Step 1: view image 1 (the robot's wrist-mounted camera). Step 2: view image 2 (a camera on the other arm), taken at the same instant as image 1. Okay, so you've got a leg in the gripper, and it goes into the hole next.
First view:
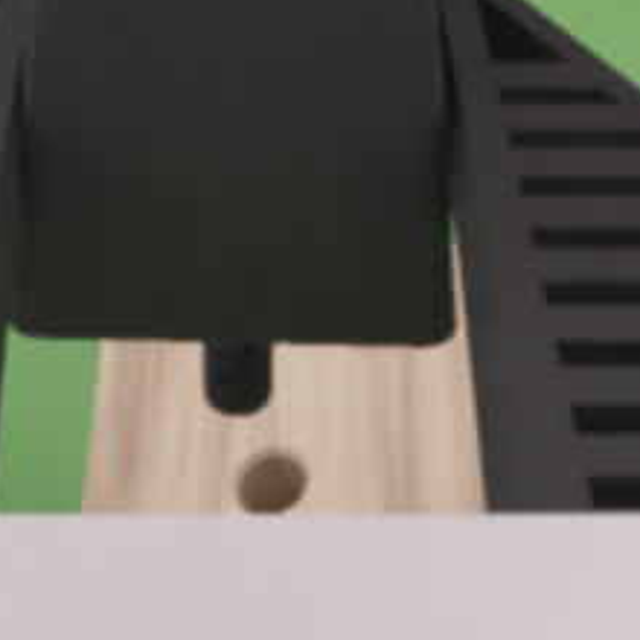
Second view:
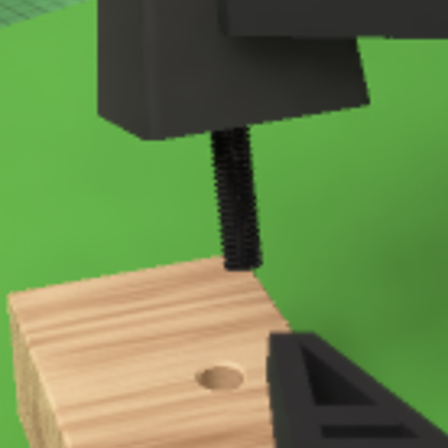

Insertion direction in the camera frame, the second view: [0.05, 0.84, 0.53]
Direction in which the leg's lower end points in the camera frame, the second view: [0.13, 0.96, 0.27]
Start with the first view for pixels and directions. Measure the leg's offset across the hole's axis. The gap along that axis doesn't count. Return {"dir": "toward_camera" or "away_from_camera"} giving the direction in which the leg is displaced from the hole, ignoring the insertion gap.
{"dir": "toward_camera"}
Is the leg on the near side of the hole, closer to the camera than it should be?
Yes
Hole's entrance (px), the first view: (270, 482)
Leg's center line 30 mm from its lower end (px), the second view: (221, 58)
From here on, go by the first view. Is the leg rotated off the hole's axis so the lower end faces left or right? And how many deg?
Left, 16.1 deg
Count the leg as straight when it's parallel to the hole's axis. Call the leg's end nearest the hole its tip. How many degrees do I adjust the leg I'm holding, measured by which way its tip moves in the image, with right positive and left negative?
16.1°
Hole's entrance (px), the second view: (221, 376)
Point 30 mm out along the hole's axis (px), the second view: (220, 196)
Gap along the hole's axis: 16.8 mm
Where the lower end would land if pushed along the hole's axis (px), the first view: (293, 516)
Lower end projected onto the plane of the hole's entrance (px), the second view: (243, 362)
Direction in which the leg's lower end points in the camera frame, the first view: [0.00, 0.82, 0.57]
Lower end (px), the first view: (238, 392)
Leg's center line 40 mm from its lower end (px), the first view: (238, 8)
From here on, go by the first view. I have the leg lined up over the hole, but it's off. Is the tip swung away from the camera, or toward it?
Away from the camera.
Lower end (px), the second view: (243, 266)
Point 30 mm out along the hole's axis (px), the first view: (165, 250)
